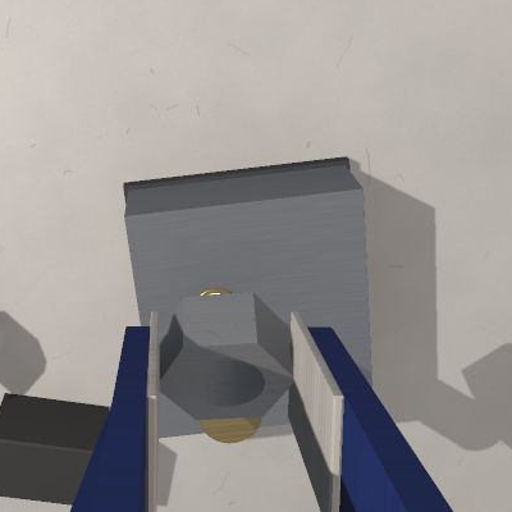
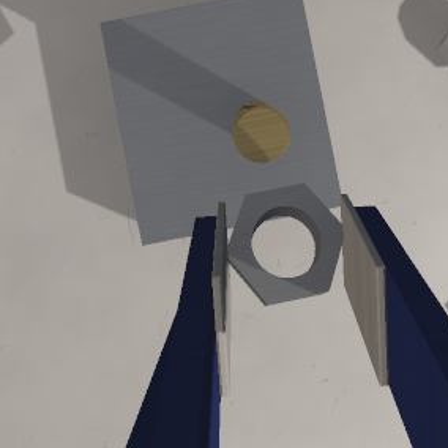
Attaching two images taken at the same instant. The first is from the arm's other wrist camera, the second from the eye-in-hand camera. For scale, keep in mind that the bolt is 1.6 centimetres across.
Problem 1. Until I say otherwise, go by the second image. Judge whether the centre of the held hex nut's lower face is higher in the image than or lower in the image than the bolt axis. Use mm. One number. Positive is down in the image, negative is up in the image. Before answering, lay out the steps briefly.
Leading end at (282,248), bolt at (261,134)
Gap along the axis ≈ 8.4 mm
Pushed straight on, it lands at (280,240)
Its miss has a component of 106.0 px down in the image
Scale that way ≈ 3.71 px/mm
Offset = 106.0 / 3.71 = 28.6 mm
So: 28.6

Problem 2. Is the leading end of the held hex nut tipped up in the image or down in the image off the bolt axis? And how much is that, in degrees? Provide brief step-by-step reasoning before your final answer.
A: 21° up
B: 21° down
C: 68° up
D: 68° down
Leading end at (282,248)
10 mm back along its center line: (285,243)
If it were straight, that would be at (285,258)
The difference has a component of 14.9 px up in the image
At about 4.15 px/mm, that's 14.9 / 4.15 = 3.6 mm
Its tail end leans asin(3.6 / 10) = 21° that way, so its leading end points down in the image
So: B
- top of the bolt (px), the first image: (230,418)
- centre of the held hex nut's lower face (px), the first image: (223,331)
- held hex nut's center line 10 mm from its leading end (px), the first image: (224,369)
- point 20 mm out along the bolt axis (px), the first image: (238,475)
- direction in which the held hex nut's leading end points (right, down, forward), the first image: [0.01, -0.62, 0.78]
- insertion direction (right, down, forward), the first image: [-0.01, -0.30, 0.95]
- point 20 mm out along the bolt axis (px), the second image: (264,140)
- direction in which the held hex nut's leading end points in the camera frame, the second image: [-0.01, 0.38, 0.92]
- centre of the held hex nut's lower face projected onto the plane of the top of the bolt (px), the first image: (220,313)
